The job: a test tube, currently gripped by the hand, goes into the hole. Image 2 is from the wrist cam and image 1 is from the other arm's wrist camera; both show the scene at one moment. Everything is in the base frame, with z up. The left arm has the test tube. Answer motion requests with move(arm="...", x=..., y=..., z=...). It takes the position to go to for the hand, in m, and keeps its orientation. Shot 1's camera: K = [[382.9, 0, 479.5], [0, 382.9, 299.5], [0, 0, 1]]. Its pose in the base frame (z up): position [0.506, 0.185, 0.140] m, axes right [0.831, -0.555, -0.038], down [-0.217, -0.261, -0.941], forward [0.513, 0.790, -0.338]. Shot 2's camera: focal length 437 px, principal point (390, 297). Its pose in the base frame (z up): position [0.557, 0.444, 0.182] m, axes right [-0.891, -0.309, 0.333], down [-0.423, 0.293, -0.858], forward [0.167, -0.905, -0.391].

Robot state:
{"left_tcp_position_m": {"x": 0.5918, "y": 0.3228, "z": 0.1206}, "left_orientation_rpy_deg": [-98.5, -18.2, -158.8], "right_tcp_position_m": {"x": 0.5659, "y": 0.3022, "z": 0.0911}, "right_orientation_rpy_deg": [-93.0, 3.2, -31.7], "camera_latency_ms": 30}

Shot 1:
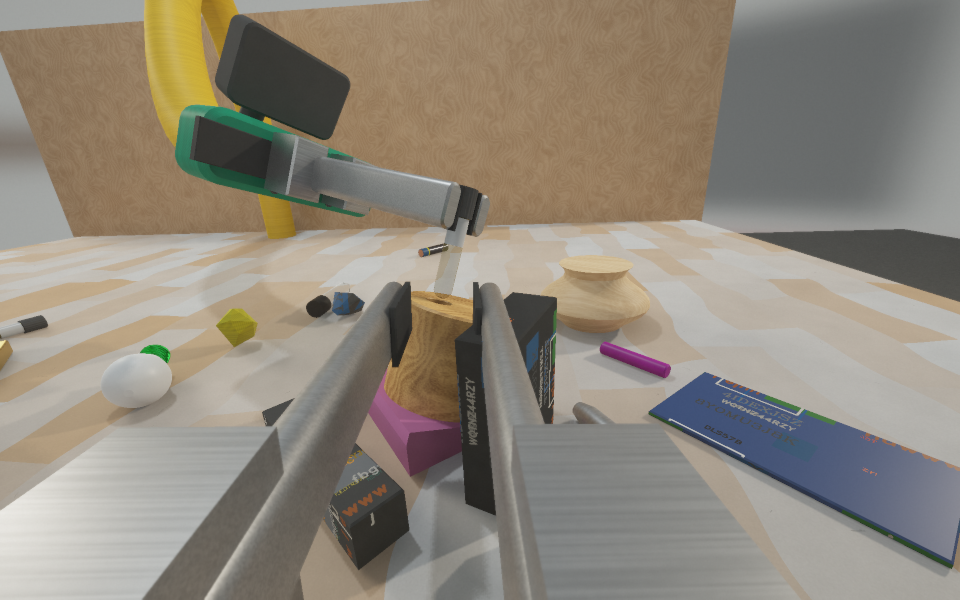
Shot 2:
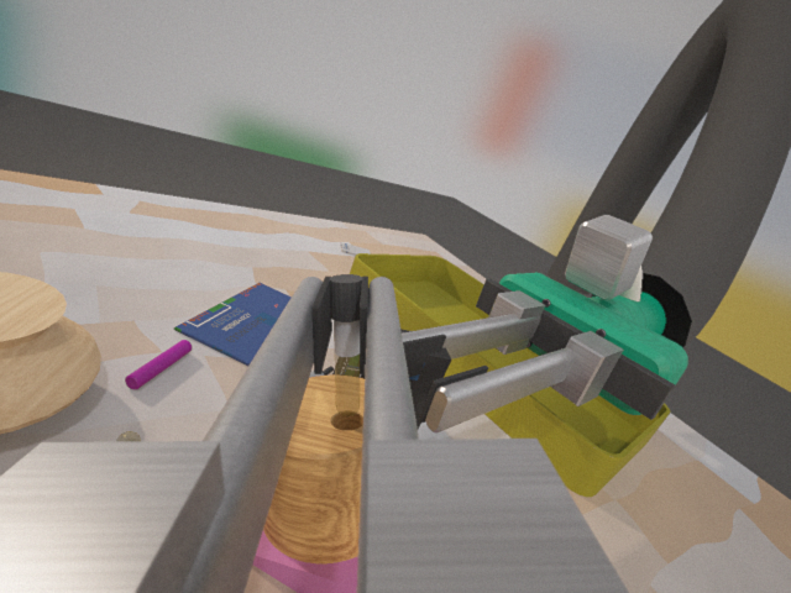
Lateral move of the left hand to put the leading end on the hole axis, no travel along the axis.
move(arm="left", x=0.5916, y=0.3234, z=0.1207)

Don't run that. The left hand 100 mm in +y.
move(arm="left", x=0.5918, y=0.4228, z=0.1206)
